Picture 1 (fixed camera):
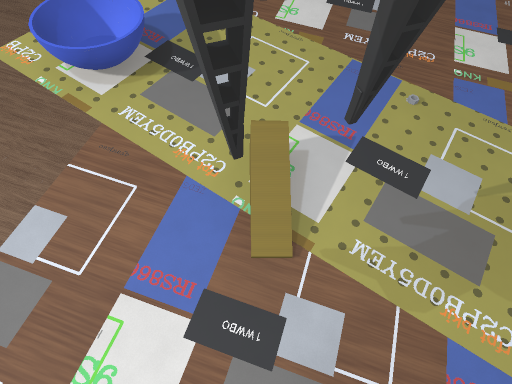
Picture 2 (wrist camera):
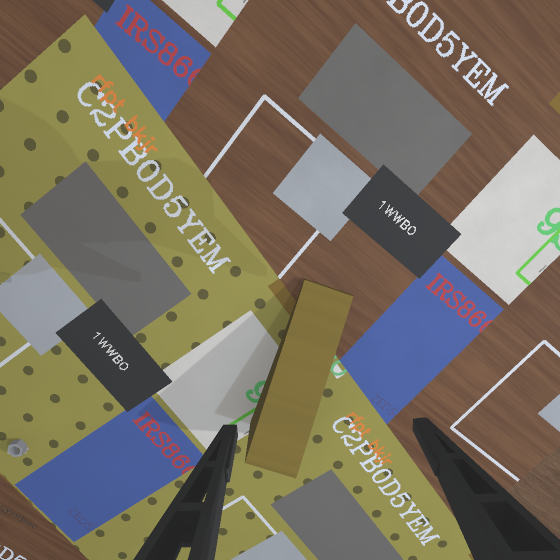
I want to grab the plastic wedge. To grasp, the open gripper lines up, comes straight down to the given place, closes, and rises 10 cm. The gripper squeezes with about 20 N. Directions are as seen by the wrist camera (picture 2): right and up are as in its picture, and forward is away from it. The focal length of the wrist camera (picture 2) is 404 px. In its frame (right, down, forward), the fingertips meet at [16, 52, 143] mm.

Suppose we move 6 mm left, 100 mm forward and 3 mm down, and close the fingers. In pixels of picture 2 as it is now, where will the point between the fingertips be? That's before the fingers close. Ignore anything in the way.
[297, 371]

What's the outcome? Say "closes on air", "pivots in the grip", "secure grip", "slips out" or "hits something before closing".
secure grip
